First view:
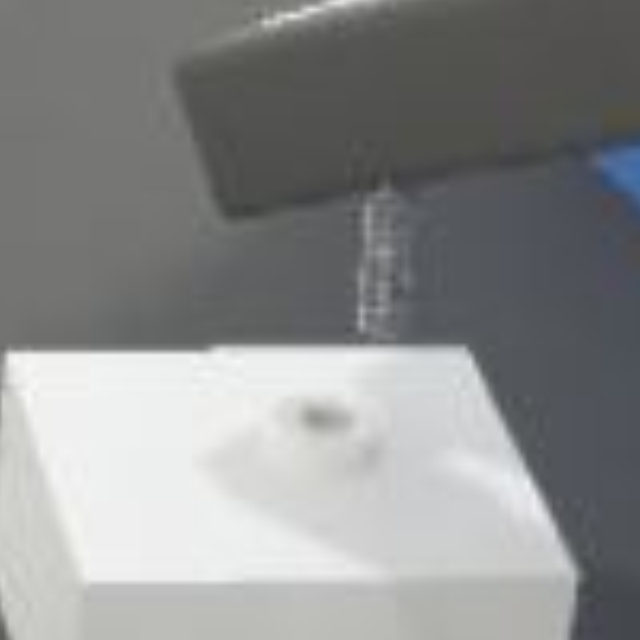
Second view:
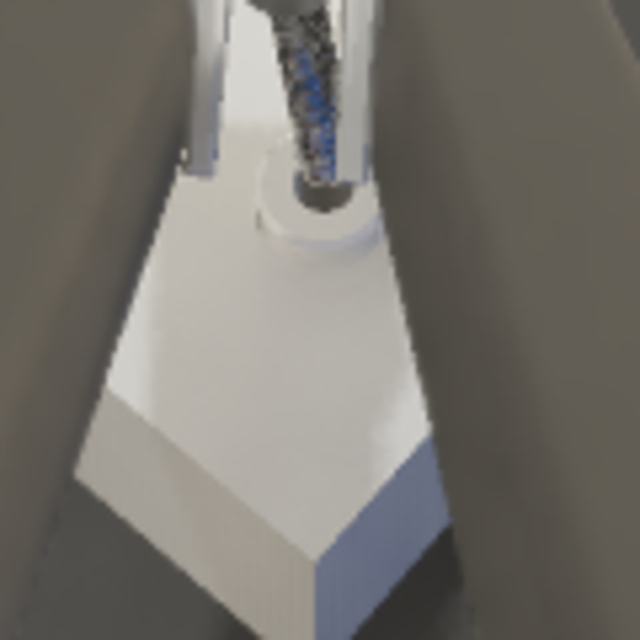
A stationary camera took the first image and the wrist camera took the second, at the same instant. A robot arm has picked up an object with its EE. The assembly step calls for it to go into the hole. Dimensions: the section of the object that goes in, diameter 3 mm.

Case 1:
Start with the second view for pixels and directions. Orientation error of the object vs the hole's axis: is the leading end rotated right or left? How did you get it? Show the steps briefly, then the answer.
Leading end at (326, 163)
10 mm back along its center line: (308, 64)
If it were straight, that would be at (328, 64)
The difference has a component of 20.1 px left
At about 19.95 px/mm, that's 20.1 / 19.95 = 1.0 mm
Its top leans asin(1.0 / 10) = 6° that way, so its leading end points right
=> right
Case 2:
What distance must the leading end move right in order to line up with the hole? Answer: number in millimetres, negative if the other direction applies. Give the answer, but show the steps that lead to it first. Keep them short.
Leading end at (326, 163), hole at (323, 183)
Gap along the axis ≈ 8.3 mm
Pushed straight in, it lands at (324, 239)
Its miss has a component of 2.3 px right
Scale that way ≈ 18.29 px/mm
Offset = 2.3 / 18.29 = 0.1 mm
=> -0.1
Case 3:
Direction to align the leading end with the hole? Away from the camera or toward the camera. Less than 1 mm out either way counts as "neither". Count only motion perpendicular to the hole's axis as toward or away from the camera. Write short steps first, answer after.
The second view: leading end at (326, 163), hole at (323, 183)
The first view: leading end at (382, 324), hole at (325, 419)
Let g be the gap along the axis, d the offset away from the second view's camera, and s the offset to the right in the second view
s ≈ 0.1 mm
In the second view it looks 1.1 mm out along the axis: 0.48 g + 0.88 d = 1.1
In the first view it looks 6.4 mm out along the axis: 0.87 g + 0.27 d + 0.41 s = 6.4
Solving: g = 8.3 mm, d = -3.3 mm
=> away
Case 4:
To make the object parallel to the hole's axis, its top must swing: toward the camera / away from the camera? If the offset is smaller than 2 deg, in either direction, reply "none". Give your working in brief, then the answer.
Leading end at (326, 163)
10 mm back along its center line: (308, 64)
If it were straight, that would be at (328, 64)
The difference has a component of 0.0 px toward the camera
At about 17.55 px/mm, that's 0.0 / 17.55 = 0.0 mm
Its top leans asin(0.0 / 10) = 0° that way
=> none
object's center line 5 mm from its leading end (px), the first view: (386, 258)
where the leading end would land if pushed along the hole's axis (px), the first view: (367, 438)
